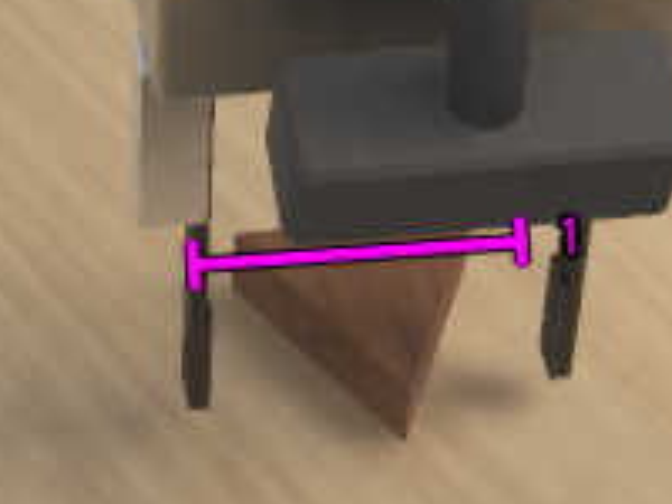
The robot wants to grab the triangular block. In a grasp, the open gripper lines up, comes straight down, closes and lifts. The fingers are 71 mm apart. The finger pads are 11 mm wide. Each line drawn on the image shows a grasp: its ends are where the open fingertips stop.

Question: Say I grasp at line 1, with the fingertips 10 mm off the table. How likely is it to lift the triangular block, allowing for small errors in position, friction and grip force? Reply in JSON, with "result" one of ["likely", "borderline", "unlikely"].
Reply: {"result": "likely"}
